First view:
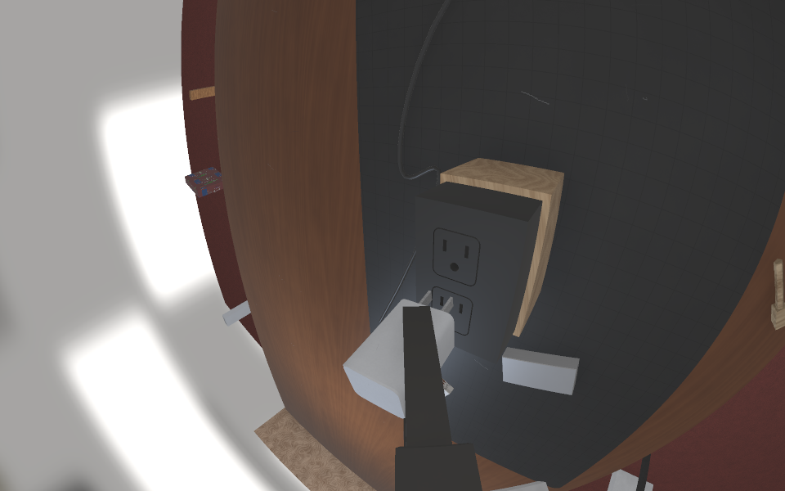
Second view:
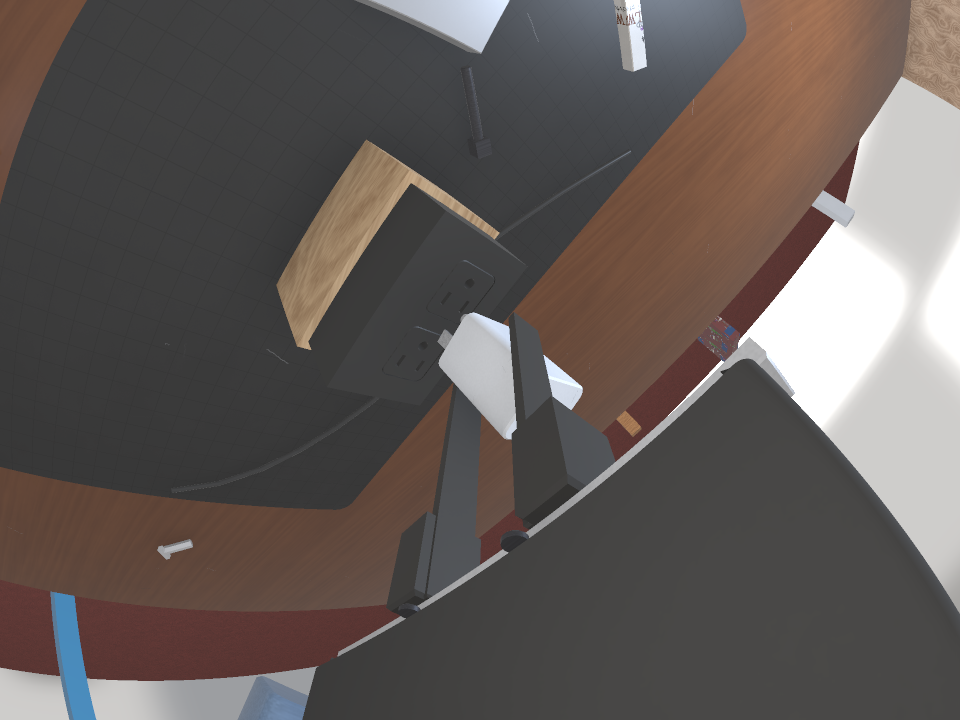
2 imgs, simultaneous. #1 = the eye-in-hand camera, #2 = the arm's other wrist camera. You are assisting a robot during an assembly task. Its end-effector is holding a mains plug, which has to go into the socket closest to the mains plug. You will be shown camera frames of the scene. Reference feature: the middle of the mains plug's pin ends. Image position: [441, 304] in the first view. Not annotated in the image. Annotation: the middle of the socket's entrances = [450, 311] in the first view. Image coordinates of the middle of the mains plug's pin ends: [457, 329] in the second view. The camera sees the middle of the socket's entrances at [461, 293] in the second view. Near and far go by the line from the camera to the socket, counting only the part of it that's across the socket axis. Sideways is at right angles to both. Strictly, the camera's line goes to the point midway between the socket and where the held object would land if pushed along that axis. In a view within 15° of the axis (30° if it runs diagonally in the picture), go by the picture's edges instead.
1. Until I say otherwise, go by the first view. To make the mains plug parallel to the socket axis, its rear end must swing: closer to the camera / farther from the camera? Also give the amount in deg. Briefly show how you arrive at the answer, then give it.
Tip at [441, 304]
50 mm back along its center line: [389, 374]
If it were straight, that would be at [382, 364]
The difference has a component of 3.3 px farther from the camera
At about 1.01 px/mm, that's 3.3 / 1.01 = 3.3 mm
Its rear end leans asin(3.3 / 50) = 4° that way, so its tip points closer to the camera
Answer: 4 deg closer

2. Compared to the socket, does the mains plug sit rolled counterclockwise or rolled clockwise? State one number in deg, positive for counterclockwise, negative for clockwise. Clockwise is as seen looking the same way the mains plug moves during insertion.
3

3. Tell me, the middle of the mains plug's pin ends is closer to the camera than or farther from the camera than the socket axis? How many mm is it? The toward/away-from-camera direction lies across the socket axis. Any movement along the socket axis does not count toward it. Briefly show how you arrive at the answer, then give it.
The first view: tip at [441, 304], socket at [450, 311]
The second view: tip at [457, 329], socket at [461, 293]
Let g be the gap along the axis, d the offset away from the first view's camera, and s the offset to the right in the first view
s ≈ -6.3 mm
In the first view it looks 0.4 mm out along the axis: 0.73 g + 0.68 d + 0.02 s = 0.4
In the second view it looks -12.0 mm across the axis (right is positive): 0.97 d + 0.23 s = -12.0
Solving: g = 10.9 mm, d = -10.9 mm
Answer: 10.9 mm closer

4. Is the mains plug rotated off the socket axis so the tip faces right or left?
left
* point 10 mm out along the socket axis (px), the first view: [442, 321]
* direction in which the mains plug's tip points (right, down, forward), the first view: [0.56, -0.50, 0.66]
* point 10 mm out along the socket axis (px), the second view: [472, 305]
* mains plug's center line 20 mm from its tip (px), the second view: [482, 352]
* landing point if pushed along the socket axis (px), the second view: [446, 315]
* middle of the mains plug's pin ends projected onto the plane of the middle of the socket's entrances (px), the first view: [451, 294]

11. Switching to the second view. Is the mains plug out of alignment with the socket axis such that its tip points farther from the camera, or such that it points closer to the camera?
farther

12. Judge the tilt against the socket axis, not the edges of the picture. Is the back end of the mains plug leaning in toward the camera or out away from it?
toward
